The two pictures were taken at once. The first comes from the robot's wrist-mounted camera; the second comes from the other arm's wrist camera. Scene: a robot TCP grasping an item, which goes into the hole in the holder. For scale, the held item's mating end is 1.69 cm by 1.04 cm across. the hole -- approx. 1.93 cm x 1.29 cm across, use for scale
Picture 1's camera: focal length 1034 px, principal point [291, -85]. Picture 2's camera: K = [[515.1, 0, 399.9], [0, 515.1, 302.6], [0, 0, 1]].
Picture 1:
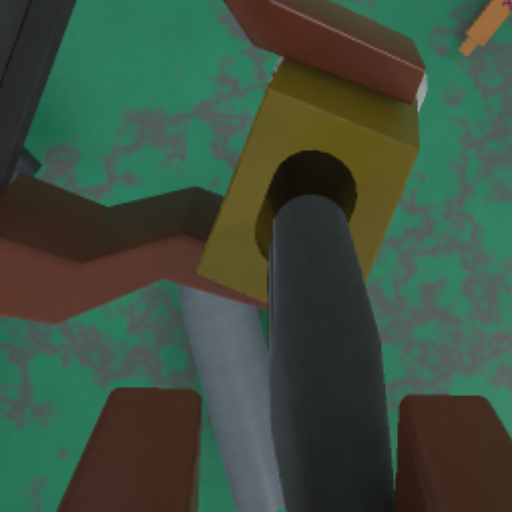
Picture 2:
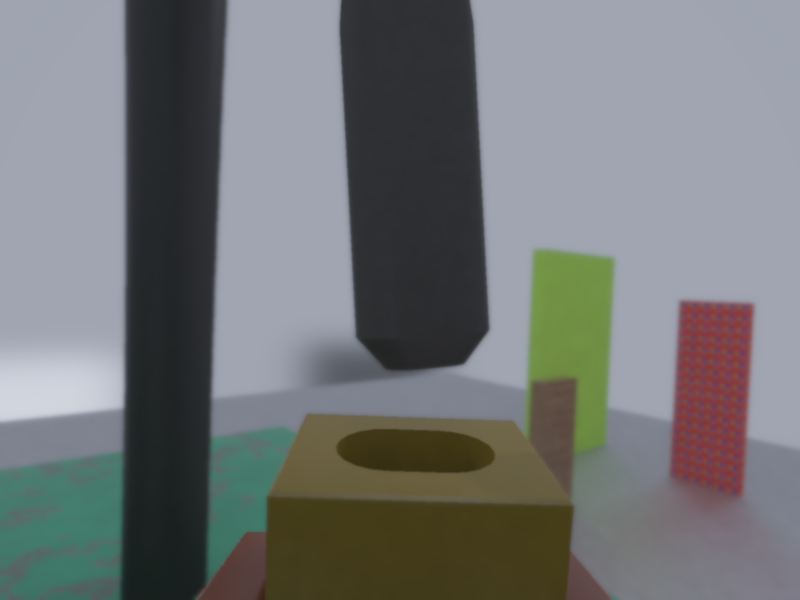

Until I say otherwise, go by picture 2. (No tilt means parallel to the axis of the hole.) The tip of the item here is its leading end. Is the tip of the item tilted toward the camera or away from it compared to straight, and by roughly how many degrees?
Toward the camera, 6°

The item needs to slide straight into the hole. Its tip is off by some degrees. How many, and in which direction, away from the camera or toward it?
6 degrees, toward the camera.

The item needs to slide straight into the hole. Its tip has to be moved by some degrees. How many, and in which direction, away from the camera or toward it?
6 degrees, away from the camera.

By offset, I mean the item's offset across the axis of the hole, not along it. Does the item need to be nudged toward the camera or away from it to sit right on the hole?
Toward it

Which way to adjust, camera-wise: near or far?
Near.

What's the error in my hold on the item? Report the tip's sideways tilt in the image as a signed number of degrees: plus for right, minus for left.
6°

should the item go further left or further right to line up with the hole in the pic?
further left

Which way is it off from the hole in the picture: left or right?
Right

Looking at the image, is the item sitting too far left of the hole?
No
